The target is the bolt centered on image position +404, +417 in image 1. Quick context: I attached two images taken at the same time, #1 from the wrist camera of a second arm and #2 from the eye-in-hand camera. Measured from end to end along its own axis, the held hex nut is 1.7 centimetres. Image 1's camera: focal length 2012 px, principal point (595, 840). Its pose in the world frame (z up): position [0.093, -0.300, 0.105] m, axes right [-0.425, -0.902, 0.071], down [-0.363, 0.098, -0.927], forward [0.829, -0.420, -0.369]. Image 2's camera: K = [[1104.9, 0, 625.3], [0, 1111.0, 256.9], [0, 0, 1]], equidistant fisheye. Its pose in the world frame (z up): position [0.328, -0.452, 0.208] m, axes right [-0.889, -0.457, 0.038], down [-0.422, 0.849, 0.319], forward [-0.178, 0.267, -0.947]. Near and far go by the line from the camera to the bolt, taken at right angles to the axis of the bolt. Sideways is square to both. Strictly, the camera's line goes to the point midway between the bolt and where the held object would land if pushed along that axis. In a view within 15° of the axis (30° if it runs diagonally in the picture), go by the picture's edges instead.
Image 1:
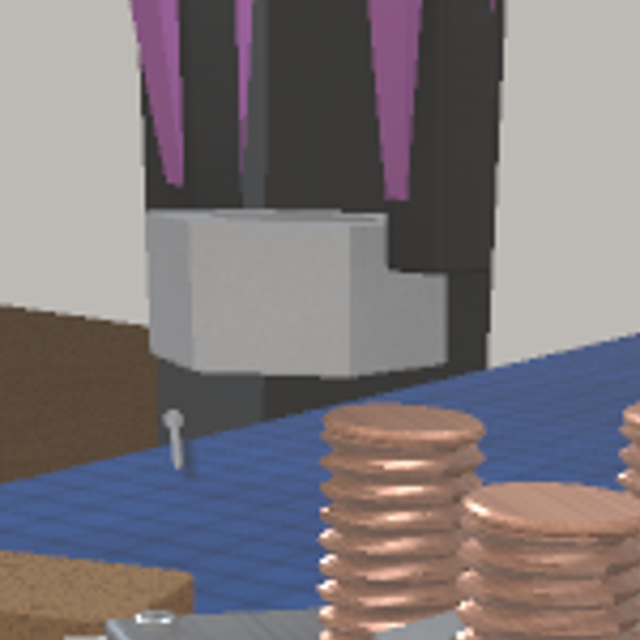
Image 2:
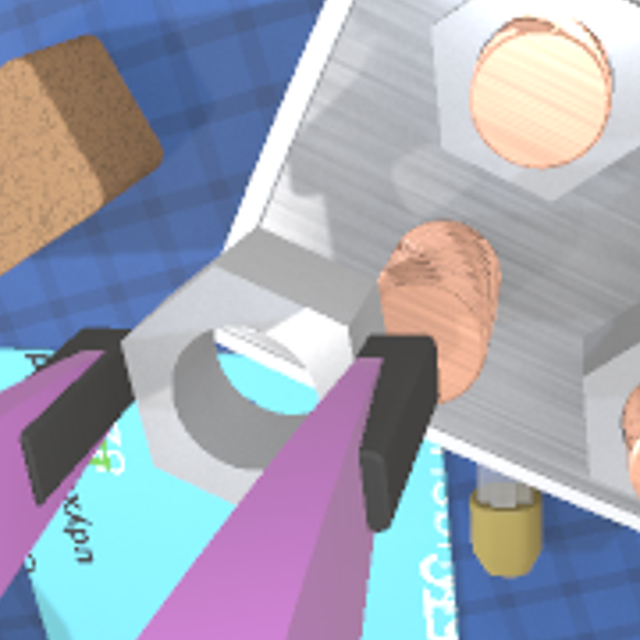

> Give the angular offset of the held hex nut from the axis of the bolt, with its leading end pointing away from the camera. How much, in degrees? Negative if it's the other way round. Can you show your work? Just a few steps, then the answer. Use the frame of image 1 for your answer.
If it were straight, the held hex nut would be seen about 81° from end-on
It's seen about 83° from end-on
Its back end leans 83 - 81 = 2° away from the camera, so its leading end points toward the camera
Final answer: -2
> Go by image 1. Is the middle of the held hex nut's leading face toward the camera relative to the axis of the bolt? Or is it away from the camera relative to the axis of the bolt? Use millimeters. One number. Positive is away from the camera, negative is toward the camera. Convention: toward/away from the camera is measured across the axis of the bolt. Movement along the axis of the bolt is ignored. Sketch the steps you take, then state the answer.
Image 1: leading end at (297, 359), bolt at (404, 417)
Image 2: leading end at (282, 349), bolt at (419, 347)
Let g be the gap along the axis, d the offset away from image 1's camera, and s the offset to the right in image 1
s ≈ -13.1 mm
In image 1 it looks 6.3 mm out along the axis: 0.98 g + 0.18 d = 6.3
In image 2 it looks -18.8 mm across the axis (right is positive): -0.91 d + 0.42 s = -18.8
Solving: g = 3.7 mm, d = 14.6 mm
Final answer: 14.6
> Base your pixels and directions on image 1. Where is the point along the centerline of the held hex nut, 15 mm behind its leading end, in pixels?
(295, 234)
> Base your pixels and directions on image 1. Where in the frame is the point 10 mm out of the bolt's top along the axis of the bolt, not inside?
(407, 332)
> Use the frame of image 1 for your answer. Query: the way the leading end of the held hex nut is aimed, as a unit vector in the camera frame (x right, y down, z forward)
[-0.03, 0.94, 0.34]
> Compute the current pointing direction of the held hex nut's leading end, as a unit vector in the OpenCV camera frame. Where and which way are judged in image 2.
[0.01, -0.32, 0.95]
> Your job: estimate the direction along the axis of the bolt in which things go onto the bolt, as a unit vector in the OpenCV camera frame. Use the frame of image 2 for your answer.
[-0.04, -0.32, 0.95]
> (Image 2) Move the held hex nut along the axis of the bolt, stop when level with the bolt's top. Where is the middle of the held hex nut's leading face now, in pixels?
(288, 338)
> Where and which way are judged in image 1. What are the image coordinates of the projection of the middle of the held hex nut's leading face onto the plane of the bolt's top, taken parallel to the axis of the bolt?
(297, 391)
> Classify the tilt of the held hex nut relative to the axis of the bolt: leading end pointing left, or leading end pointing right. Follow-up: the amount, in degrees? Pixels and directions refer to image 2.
Right, 3 degrees
